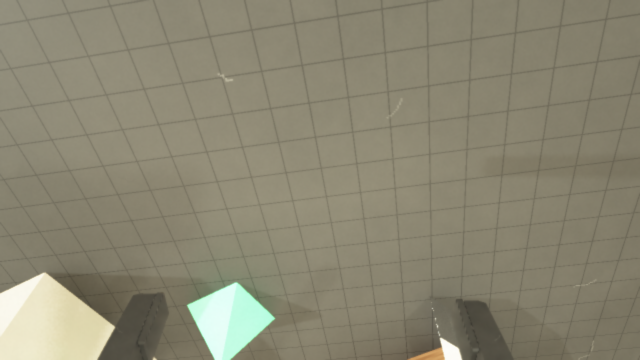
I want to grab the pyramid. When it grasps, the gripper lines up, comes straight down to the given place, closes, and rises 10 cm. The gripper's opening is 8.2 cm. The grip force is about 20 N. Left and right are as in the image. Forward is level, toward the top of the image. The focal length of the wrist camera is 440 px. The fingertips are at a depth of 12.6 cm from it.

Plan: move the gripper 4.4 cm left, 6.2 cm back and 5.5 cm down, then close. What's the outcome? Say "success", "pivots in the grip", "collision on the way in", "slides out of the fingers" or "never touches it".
never touches it

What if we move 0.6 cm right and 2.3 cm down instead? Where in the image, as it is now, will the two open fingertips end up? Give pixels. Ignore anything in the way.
(206, 247) and (454, 253)
